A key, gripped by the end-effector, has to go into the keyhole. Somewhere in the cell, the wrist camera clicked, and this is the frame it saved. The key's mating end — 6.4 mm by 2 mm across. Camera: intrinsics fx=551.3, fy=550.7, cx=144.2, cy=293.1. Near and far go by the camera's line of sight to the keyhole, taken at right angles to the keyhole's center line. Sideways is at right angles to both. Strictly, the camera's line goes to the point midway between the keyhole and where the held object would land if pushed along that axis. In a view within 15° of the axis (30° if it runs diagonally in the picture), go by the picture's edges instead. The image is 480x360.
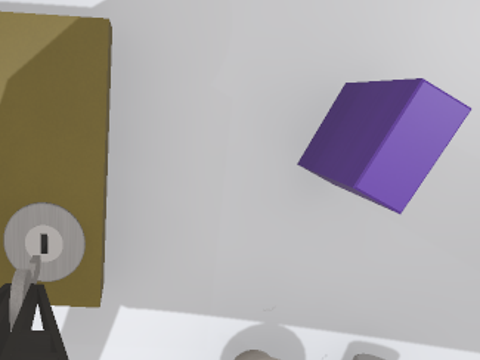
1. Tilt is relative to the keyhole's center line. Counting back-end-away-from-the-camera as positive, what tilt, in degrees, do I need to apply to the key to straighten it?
-5 degrees
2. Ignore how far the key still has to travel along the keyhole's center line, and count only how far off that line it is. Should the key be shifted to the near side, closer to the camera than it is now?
Yes
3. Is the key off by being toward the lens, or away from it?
Away from the lens, 1 mm.
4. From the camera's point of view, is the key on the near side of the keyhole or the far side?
The far side.
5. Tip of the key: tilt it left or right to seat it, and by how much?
Right by 5°
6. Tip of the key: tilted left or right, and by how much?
Left by 5°
